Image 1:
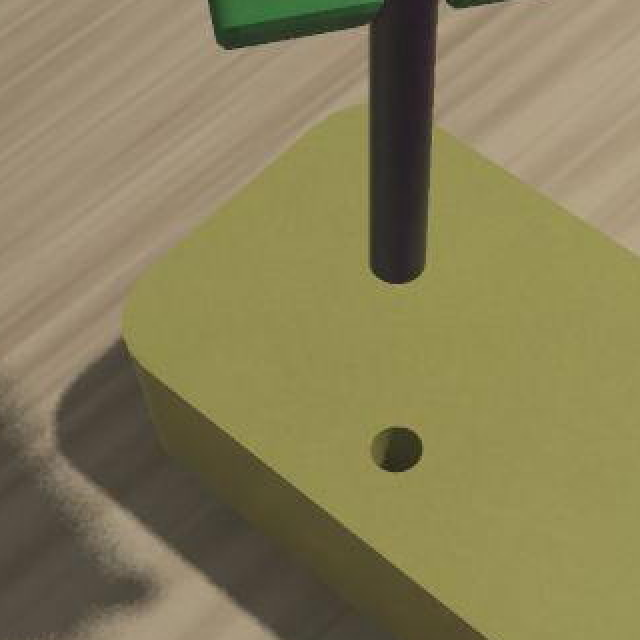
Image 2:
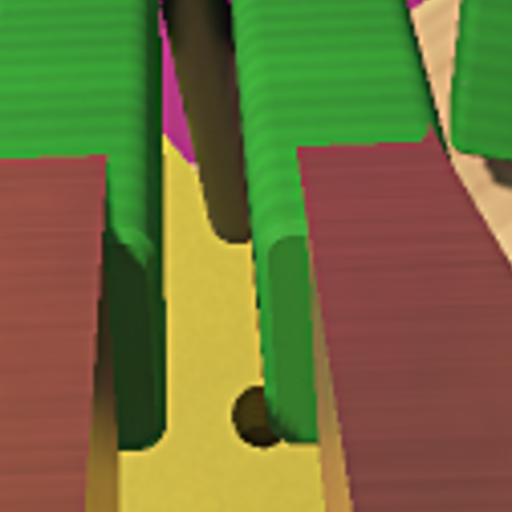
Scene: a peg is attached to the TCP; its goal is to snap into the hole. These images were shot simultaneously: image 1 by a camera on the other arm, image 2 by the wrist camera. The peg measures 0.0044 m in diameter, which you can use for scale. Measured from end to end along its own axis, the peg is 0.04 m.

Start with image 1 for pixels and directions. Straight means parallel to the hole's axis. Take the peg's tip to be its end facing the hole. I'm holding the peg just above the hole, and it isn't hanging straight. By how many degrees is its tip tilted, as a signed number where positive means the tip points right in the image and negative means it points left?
-4°
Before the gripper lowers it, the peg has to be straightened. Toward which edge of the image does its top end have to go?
Left
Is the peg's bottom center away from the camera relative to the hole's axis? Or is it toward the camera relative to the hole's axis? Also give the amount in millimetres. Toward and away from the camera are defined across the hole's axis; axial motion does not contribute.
3 mm toward
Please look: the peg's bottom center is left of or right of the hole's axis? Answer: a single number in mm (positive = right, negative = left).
2
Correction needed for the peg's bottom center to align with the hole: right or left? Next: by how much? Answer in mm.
2 mm left
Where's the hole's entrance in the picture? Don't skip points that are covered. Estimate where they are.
(396, 449)
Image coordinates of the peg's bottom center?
(397, 263)
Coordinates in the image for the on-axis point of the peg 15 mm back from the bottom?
(400, 134)
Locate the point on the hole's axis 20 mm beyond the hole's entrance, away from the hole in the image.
(384, 333)
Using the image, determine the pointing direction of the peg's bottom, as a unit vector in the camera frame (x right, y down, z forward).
[-0.03, 0.54, 0.84]
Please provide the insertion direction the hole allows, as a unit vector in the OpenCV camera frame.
[0.04, 0.53, 0.85]
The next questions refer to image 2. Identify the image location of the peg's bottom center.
(238, 216)
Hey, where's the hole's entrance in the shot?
(261, 416)
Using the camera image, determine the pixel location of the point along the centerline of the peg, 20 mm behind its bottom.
(213, 94)
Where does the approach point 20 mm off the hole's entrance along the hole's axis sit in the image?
(259, 323)
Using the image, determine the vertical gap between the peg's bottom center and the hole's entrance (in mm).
33
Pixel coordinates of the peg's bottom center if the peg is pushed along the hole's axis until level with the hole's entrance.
(244, 382)
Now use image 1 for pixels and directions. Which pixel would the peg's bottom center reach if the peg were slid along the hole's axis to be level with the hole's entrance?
(415, 471)
